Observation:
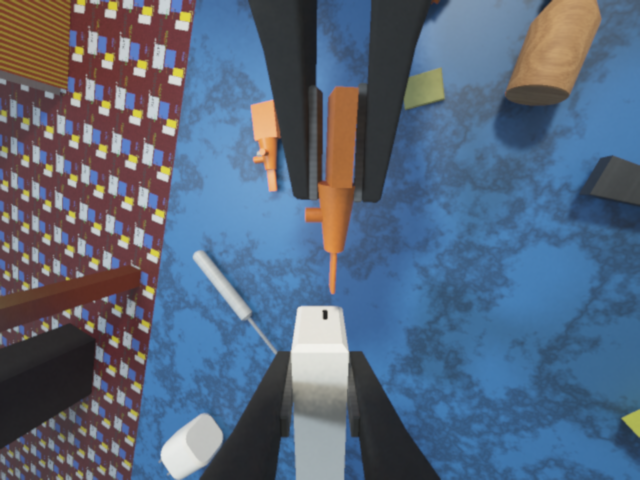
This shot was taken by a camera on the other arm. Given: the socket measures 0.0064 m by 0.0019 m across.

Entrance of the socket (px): [325, 314]
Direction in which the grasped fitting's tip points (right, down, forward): [-0.03, 0.94, 0.34]
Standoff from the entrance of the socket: 11 mm
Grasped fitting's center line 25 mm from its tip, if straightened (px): [333, 210]
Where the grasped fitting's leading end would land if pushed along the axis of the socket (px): [331, 320]
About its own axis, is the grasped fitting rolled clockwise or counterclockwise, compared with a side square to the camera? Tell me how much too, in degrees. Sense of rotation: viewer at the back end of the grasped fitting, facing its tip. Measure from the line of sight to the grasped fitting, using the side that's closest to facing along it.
8° counterclockwise
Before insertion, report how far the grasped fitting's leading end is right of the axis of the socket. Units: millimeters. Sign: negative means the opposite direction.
2
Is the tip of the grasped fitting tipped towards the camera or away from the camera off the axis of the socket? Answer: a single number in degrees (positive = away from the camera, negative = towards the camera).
3
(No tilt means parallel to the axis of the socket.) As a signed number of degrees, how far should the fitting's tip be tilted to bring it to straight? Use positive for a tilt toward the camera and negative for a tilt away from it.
+3°
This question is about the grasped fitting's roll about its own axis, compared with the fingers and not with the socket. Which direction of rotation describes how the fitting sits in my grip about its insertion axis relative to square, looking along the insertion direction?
Counterclockwise
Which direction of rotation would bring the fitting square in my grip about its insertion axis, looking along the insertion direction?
Clockwise
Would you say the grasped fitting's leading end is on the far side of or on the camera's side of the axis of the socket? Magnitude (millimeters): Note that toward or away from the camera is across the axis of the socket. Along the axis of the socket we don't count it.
4 mm to the camera's side
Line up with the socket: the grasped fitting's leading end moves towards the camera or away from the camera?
Away
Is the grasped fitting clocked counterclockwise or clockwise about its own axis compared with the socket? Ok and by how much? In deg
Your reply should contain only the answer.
5° counterclockwise
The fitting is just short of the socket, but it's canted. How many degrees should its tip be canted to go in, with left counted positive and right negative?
-2°
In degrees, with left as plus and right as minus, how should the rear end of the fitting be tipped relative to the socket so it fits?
+2°
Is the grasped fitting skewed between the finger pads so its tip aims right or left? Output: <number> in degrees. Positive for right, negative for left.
-2
